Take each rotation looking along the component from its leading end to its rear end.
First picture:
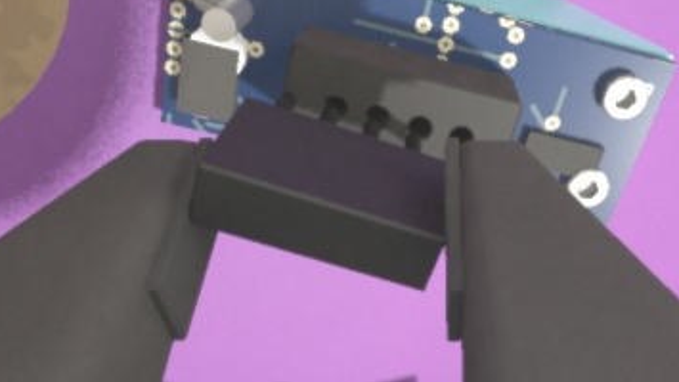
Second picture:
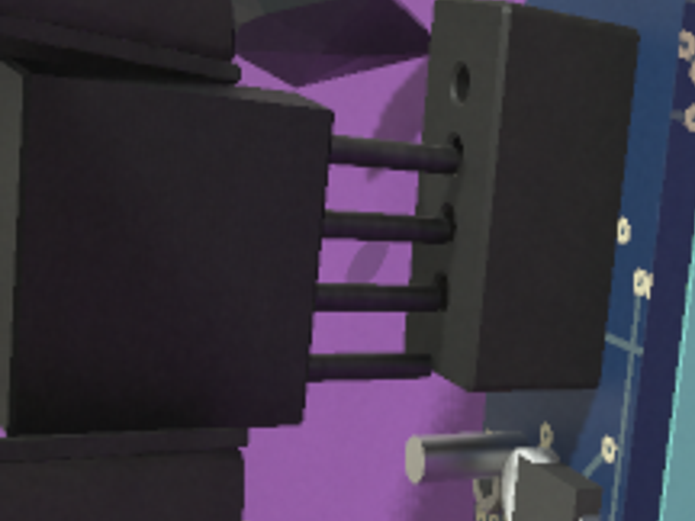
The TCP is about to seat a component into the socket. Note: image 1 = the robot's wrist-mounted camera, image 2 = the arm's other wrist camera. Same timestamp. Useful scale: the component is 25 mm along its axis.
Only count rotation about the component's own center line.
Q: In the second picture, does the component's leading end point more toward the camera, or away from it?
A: away

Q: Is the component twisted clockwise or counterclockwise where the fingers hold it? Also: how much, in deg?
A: counterclockwise, 19°

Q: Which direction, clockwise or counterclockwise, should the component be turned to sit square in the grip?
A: clockwise
